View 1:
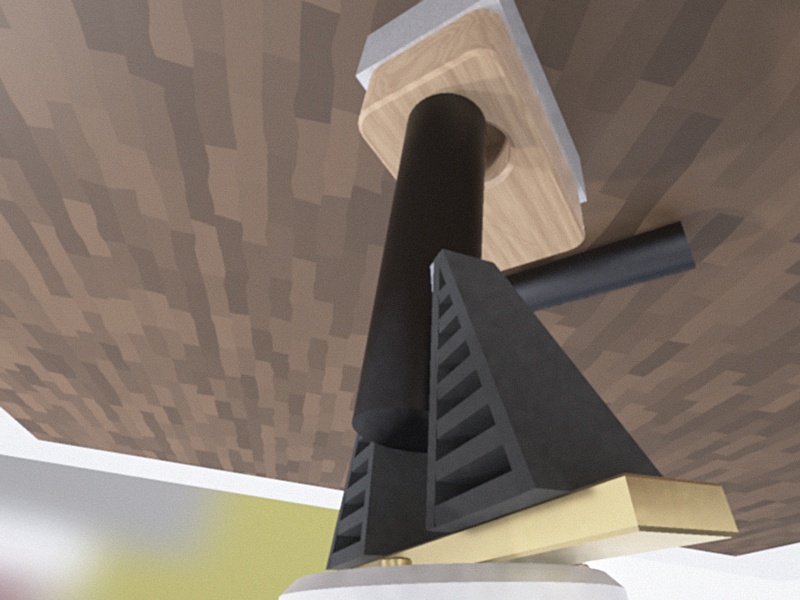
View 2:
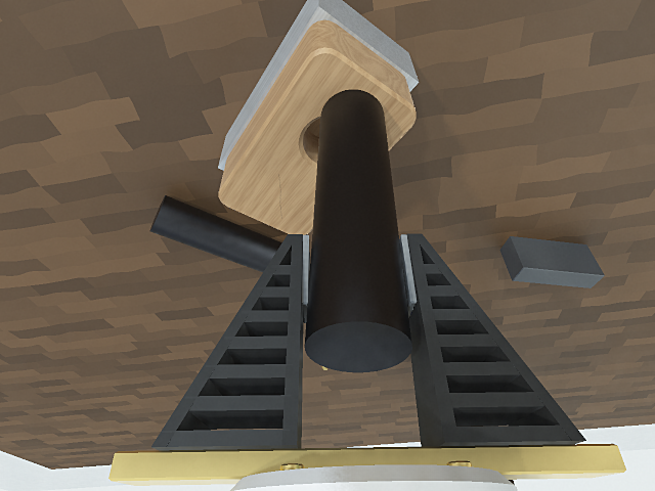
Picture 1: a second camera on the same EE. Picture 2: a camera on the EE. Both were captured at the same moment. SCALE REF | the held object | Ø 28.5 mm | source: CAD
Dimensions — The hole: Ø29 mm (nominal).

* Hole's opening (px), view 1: (472, 158)
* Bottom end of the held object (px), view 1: (446, 129)
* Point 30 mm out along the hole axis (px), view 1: (470, 212)
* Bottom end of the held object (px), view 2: (352, 119)
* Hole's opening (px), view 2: (333, 144)
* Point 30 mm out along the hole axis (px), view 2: (334, 185)
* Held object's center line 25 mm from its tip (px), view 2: (353, 152)
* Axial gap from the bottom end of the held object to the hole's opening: 0.002 m
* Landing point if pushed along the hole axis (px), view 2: (352, 116)
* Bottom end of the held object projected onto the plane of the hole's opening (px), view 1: (446, 125)

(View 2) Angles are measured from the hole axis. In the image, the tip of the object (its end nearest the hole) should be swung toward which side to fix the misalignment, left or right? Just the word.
left

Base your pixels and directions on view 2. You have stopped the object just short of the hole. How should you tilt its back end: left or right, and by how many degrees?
Right, 3°

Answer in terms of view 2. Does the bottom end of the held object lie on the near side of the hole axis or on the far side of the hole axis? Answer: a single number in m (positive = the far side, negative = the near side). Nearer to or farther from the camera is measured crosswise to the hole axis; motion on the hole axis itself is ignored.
-0.014

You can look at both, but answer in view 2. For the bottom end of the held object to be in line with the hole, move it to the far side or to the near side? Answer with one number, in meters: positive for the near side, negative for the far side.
-0.014
